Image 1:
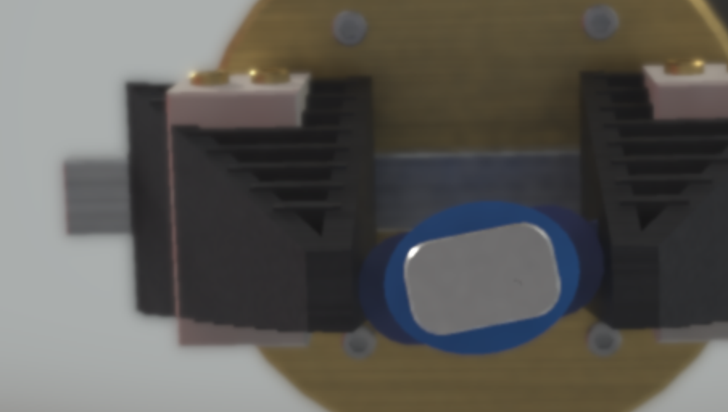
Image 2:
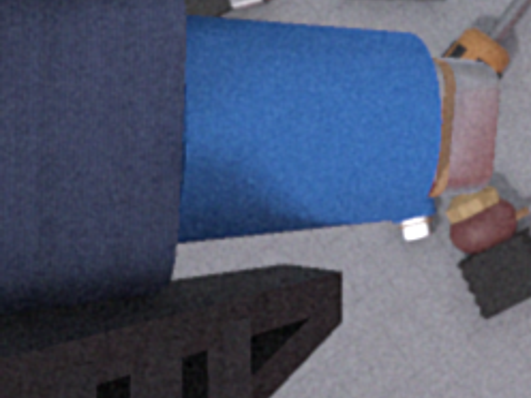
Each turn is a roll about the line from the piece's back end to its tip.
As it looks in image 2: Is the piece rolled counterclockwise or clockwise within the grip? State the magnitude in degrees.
10° clockwise
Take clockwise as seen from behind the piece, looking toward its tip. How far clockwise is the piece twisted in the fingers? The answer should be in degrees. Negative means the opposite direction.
10
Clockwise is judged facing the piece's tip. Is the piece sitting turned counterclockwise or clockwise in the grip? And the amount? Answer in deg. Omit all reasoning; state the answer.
10° counterclockwise
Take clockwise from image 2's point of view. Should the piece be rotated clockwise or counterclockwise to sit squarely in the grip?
Counterclockwise
